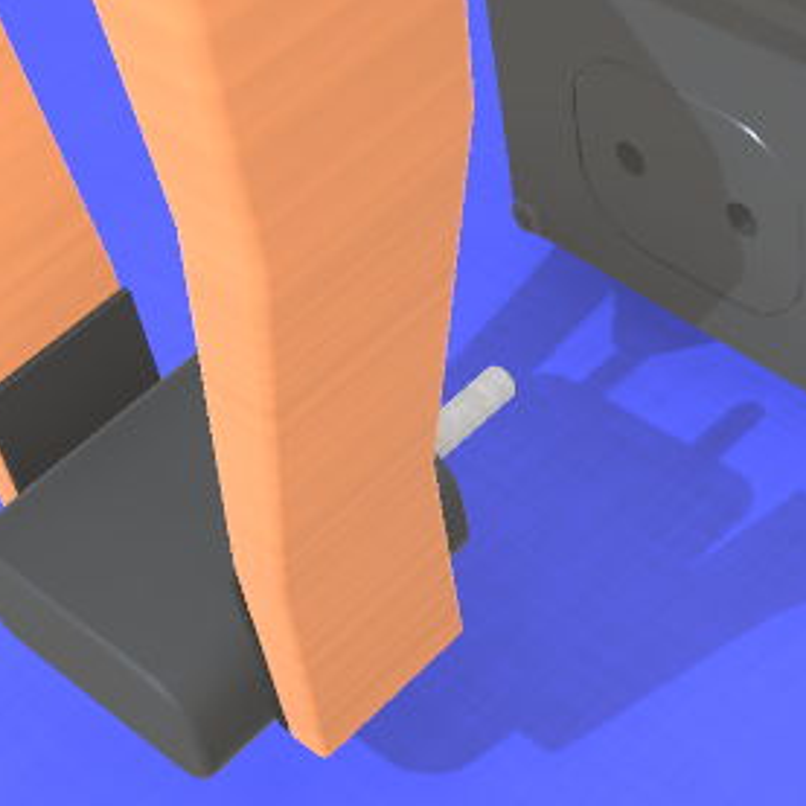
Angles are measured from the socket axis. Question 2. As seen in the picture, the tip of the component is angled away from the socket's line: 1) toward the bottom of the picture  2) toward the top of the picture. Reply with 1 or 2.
2

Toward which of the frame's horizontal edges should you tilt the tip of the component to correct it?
Toward the bottom edge

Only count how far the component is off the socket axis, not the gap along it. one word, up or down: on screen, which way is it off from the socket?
up

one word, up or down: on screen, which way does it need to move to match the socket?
down
